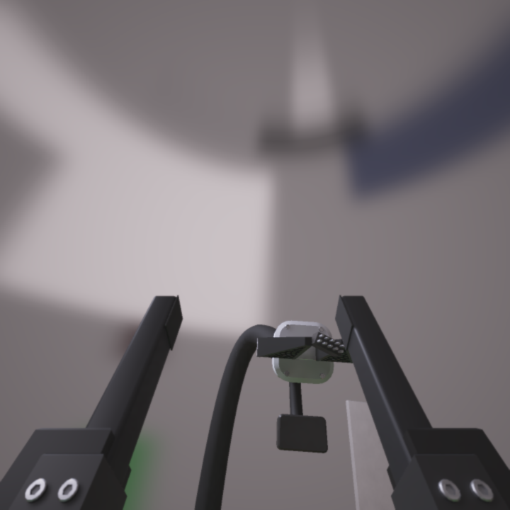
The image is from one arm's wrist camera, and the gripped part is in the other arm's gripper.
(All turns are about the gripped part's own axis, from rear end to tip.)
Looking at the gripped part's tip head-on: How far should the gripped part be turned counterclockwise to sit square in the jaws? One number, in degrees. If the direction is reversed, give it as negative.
23
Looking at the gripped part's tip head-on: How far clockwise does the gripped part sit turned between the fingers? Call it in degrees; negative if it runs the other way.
23
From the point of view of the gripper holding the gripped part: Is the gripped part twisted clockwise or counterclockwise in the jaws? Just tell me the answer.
Counterclockwise
